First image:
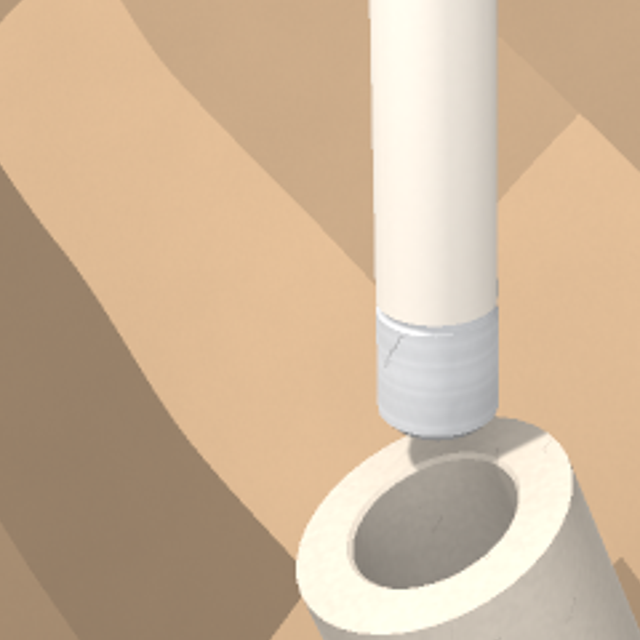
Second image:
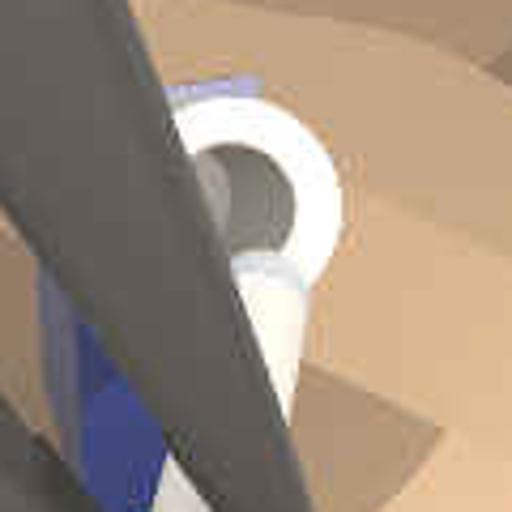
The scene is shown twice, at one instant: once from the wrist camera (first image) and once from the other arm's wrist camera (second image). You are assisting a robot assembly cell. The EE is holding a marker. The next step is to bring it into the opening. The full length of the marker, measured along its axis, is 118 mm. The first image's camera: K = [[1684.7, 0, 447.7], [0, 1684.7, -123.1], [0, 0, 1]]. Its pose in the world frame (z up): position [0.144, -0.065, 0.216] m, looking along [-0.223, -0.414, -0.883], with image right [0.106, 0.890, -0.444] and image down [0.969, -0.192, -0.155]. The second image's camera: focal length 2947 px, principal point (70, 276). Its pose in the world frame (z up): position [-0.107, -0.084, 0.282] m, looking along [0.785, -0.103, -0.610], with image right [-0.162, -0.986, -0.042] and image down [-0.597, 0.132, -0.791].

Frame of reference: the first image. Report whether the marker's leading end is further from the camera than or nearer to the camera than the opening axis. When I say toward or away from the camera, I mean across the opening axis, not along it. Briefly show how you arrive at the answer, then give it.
Leading end at (438, 414), opening at (433, 517)
Gap along the axis ≈ 3.1 mm
Pushed straight in, it lands at (449, 440)
Its miss has a component of 61.4 px further from the camera
Scale that way ≈ 6.66 px/mm
Offset = 61.4 / 6.66 = 9.2 mm
Final answer: Further
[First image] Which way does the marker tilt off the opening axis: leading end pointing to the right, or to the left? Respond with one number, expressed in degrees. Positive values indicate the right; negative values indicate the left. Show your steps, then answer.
Leading end at (438, 414)
30 mm back along its center line: (434, 109)
If it were straight, that would be at (319, 143)
The difference has a component of 119.8 px to the right
At about 11.3 px/mm, that's 119.8 / 11.3 = 10.6 mm
Its tail end leans asin(10.6 / 30) = 21° that way, so its leading end points to the left
Final answer: -21
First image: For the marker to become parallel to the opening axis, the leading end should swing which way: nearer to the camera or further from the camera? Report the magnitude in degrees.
Further, 1 deg
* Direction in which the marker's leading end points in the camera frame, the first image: [0.01, 0.98, 0.21]
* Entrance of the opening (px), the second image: (231, 209)
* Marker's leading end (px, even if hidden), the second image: (261, 293)
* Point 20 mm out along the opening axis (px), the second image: (263, 215)
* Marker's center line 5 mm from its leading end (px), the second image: (258, 306)
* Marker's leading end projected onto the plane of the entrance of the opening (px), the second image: (256, 291)
